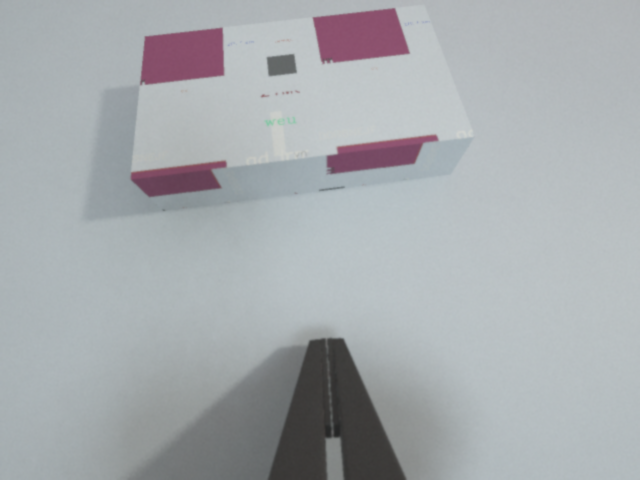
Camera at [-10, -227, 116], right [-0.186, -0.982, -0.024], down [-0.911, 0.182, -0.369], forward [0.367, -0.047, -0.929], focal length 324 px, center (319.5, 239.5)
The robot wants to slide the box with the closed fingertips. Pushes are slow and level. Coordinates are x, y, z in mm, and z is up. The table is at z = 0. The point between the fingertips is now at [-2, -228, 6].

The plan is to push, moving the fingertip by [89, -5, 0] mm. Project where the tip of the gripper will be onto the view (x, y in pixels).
[298, 126]

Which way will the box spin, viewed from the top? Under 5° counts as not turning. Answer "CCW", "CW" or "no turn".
no turn

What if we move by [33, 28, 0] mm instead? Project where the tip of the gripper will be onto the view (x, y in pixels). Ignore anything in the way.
[231, 263]

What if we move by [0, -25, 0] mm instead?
[402, 329]
